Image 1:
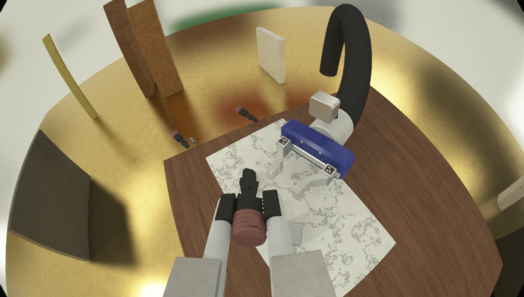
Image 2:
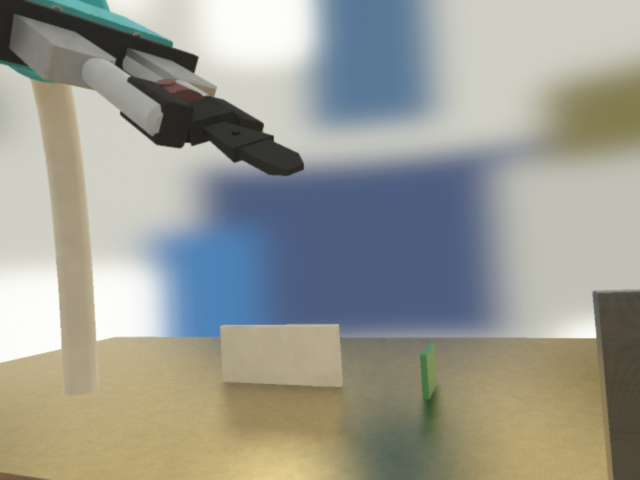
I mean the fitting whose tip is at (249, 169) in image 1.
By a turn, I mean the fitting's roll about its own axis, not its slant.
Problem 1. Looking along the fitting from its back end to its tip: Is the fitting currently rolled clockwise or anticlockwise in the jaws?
Clockwise
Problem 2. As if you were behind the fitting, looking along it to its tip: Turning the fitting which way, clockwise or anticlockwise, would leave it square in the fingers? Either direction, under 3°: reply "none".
Anticlockwise
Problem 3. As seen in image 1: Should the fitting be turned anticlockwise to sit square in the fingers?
Yes
